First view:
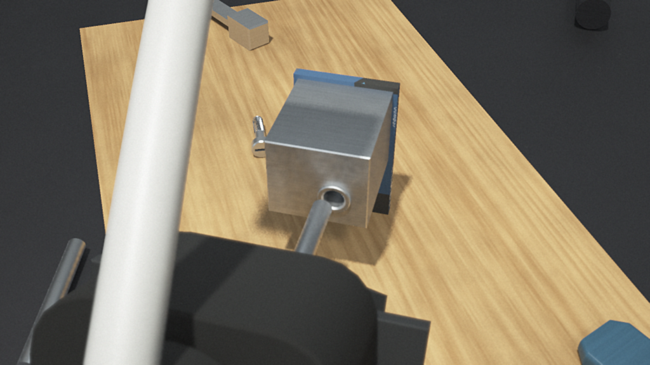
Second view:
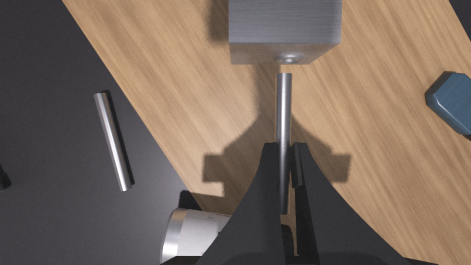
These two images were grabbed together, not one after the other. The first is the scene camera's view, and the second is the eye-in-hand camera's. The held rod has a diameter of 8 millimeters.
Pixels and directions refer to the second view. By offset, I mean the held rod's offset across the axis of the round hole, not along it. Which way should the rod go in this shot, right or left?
It should go right.

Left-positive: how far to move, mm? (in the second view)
-2.6 mm

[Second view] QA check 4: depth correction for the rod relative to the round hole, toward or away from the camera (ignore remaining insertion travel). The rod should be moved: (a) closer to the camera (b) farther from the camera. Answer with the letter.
b

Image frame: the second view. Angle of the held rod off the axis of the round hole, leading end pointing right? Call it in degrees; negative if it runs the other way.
0.0

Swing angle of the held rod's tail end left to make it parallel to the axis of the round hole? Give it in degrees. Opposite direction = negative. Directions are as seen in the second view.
0.0
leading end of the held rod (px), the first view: x=322, y=207
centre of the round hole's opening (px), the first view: x=333, y=200
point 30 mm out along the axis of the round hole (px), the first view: x=313, y=252
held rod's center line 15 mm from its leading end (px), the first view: x=312, y=232
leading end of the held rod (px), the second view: x=283, y=74
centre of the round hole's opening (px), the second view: x=289, y=61
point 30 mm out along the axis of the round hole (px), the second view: x=288, y=123
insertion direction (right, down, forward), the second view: [0.00, -1.00, -0.08]
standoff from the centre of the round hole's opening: 6.3 mm
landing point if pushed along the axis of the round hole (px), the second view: x=284, y=60
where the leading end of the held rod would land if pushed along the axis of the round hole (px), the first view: x=326, y=197
